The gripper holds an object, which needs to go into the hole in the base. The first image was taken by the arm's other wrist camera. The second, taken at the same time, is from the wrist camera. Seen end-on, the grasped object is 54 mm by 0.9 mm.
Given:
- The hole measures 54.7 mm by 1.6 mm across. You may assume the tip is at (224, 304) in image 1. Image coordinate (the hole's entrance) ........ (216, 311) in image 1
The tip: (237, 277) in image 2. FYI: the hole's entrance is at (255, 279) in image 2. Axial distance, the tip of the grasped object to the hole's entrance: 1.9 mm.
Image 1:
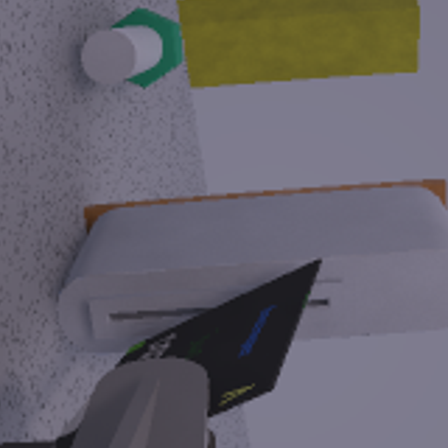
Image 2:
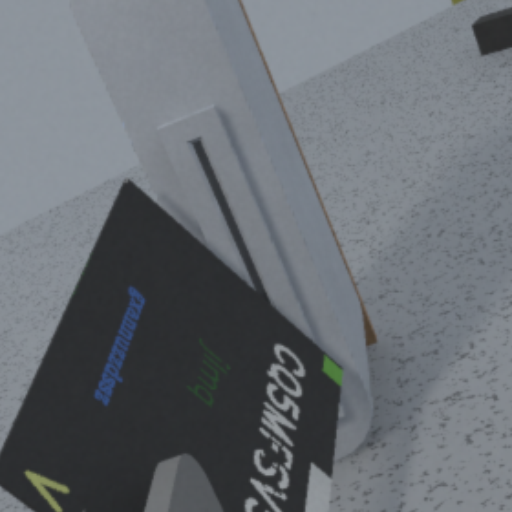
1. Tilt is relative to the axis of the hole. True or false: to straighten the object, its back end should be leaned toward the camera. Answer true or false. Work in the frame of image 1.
false
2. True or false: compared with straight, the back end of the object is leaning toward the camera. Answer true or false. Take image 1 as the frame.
true
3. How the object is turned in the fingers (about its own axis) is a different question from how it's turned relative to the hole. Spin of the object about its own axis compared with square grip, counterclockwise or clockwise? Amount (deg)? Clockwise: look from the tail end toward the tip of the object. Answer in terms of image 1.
Counterclockwise, 24°
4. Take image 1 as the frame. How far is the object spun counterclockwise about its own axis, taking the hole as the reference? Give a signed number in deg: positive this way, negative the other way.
23
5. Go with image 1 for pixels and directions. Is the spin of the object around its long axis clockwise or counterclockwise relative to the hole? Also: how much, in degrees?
Counterclockwise, 23°
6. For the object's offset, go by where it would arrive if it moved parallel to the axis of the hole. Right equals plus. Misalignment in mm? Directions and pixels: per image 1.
1.6 mm
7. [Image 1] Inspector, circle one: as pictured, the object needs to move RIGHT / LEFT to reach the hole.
Left
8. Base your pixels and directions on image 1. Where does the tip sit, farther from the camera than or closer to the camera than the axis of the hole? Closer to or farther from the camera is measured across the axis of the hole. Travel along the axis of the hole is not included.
Closer
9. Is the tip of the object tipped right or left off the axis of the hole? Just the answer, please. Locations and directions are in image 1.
Right
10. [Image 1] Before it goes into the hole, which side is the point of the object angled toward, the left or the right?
It's angled toward the right.
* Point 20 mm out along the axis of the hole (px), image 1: (212, 346)
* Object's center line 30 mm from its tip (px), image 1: (199, 343)
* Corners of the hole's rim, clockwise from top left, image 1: (111, 315), (323, 300), (323, 306), (112, 321)
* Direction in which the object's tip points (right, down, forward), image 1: [0.14, -0.28, 0.95]
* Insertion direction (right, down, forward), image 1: [0.00, -0.41, 0.91]
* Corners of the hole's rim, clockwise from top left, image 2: (193, 148), (201, 144), (312, 400), (304, 403)
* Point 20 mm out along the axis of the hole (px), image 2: (251, 318)
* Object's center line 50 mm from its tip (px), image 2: (197, 437)
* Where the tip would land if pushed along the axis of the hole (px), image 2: (238, 273)
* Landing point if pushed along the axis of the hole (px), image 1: (224, 301)
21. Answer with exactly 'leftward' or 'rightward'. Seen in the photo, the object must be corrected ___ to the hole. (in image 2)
rightward
